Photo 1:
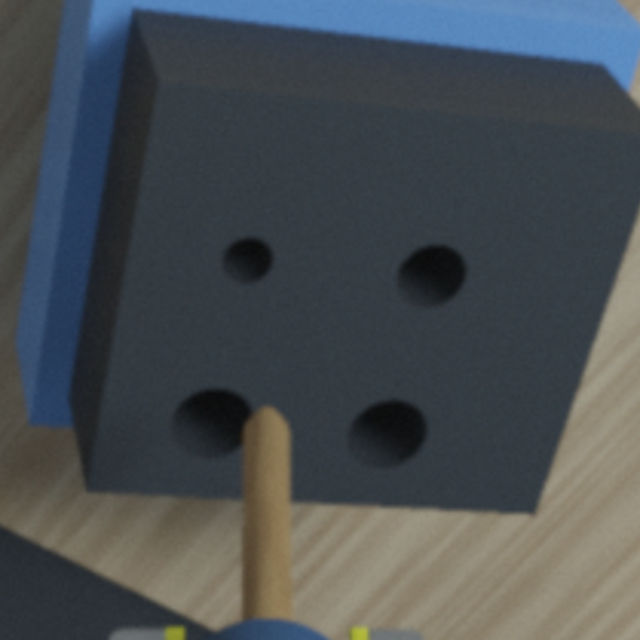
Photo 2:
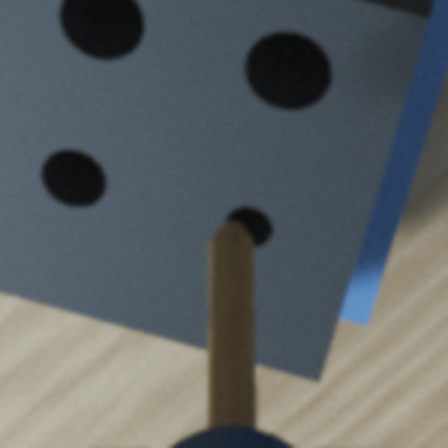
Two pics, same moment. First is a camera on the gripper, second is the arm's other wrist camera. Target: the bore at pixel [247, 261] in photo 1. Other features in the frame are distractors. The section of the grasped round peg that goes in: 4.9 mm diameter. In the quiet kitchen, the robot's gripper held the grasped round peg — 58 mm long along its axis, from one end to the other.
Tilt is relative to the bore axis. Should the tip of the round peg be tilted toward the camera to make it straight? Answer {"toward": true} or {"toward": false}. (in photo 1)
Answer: {"toward": true}
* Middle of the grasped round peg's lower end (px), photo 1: (266, 417)

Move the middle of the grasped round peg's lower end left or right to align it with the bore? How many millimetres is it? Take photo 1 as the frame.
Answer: 4.0 mm right

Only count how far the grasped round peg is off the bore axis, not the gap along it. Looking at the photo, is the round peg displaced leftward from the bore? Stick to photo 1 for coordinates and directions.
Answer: Yes
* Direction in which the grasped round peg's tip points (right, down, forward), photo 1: [0.02, -0.58, 0.82]
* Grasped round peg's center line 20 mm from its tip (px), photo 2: (231, 336)
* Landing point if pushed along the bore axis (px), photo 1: (238, 338)
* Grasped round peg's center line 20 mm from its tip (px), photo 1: (266, 525)

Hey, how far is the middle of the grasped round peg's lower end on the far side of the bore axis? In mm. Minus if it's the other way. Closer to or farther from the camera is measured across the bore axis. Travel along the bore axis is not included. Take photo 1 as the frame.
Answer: 9.5

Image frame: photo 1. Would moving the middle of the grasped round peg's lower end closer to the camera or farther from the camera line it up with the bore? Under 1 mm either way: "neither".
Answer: Closer
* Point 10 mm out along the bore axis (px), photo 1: (264, 304)
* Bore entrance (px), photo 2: (248, 227)
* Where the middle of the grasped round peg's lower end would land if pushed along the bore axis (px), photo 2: (258, 156)
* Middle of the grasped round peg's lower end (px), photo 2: (231, 231)
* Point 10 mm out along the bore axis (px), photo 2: (233, 271)
